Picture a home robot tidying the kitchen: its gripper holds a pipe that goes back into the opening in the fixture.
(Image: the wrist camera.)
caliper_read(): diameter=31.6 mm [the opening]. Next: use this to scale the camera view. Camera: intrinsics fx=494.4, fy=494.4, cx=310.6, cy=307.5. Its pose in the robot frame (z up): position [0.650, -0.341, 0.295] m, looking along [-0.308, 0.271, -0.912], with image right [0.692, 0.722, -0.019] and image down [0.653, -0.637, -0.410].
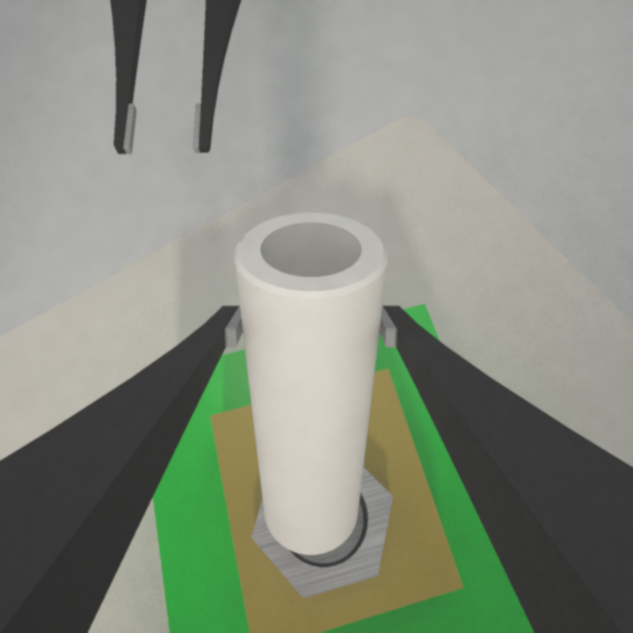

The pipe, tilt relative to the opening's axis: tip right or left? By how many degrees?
1 degree left
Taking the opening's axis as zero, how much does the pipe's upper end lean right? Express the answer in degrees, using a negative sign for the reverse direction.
1
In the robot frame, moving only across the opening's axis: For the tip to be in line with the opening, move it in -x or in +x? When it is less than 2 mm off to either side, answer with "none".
+x
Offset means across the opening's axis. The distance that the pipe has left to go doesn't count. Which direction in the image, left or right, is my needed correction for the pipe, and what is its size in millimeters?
Right, 4 mm
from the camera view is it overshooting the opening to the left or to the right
to the left
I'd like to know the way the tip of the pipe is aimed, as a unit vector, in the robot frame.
[0.31, -0.32, -0.89]
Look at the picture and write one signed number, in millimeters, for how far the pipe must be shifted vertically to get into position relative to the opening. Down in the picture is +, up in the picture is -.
+3 mm
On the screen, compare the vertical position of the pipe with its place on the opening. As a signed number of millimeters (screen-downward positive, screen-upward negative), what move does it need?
+3 mm
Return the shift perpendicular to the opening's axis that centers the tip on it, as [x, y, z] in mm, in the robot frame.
[4.7, 1.0, 0.0]
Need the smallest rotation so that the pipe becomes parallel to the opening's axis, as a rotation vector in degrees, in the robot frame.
[19, 18, 0]
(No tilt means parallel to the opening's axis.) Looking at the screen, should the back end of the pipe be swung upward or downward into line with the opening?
downward
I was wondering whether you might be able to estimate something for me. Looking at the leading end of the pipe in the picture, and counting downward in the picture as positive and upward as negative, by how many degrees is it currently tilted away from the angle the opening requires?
+26°
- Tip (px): (311, 507)
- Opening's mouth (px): (323, 516)
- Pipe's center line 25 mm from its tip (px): (311, 464)
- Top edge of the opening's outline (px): (322, 469)
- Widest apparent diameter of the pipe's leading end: 93 px
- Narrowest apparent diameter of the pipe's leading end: 88 px
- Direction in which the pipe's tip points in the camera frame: [0.00, 0.77, 0.63]
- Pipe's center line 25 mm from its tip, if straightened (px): (309, 503)
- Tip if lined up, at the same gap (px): (323, 515)
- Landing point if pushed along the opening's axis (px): (311, 508)
